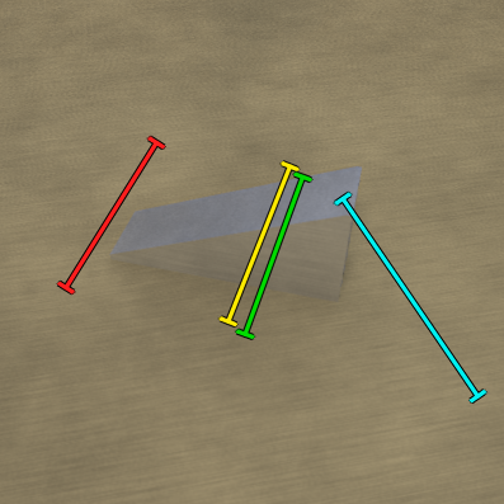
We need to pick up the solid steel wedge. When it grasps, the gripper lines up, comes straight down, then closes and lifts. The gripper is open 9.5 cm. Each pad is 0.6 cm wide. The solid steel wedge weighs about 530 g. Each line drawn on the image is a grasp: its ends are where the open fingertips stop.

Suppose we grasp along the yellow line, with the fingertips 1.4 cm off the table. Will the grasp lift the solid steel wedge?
Yes
